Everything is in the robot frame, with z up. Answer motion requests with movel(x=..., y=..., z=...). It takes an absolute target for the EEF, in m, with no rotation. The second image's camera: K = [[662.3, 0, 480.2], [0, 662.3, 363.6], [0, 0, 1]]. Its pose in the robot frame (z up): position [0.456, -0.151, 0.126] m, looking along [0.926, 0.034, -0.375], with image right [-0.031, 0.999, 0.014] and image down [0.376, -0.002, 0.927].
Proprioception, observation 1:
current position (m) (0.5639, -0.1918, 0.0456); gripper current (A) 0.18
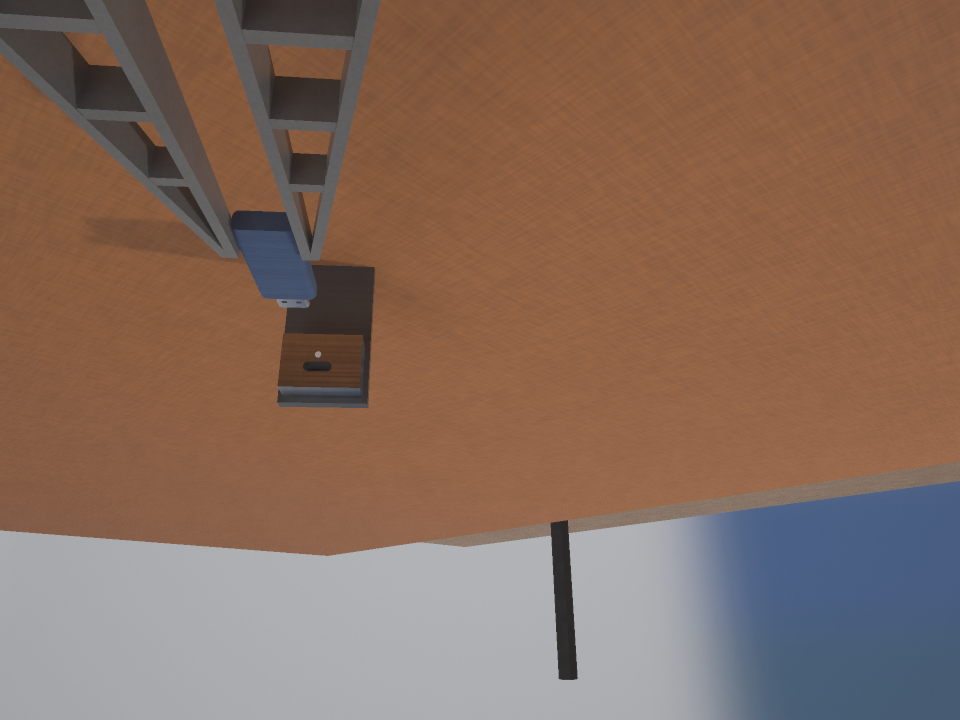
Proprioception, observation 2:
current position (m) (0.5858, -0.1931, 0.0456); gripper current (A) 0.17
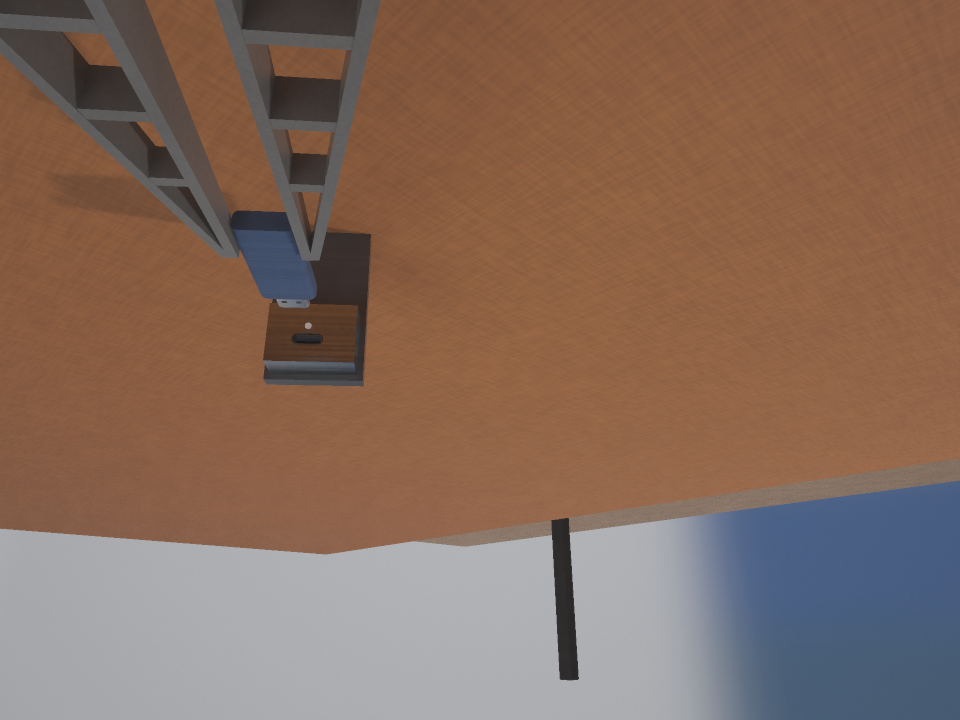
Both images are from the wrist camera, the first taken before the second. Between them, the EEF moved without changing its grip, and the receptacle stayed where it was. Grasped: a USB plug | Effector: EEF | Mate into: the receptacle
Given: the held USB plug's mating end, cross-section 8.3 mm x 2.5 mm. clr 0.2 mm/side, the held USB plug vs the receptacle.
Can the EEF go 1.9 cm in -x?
movel(x=0.5668, y=-0.1931, z=0.0456)
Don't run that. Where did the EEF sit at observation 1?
(0.5639, -0.1918, 0.0456)
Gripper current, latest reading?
0.17 A
